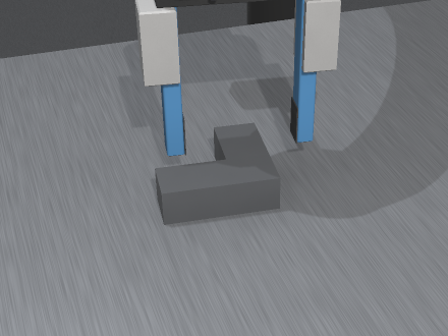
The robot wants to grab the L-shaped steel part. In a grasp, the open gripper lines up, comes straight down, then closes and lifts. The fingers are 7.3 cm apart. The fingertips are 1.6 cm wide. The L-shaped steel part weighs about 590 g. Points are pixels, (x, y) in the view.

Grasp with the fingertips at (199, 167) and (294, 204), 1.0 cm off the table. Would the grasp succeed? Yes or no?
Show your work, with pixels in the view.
Way in: clear.
The fingers overlap it by 1.3 cm from their tips.
Width at the pads: 4.7 cm
Once gripped, the pads press on it about 20° from head-on.
Weight: about 590 g
Center of mass: (226, 176), 1.3 cm horizontally from the middle of where it's gripped
The pads can hold that.
Answer: Yes
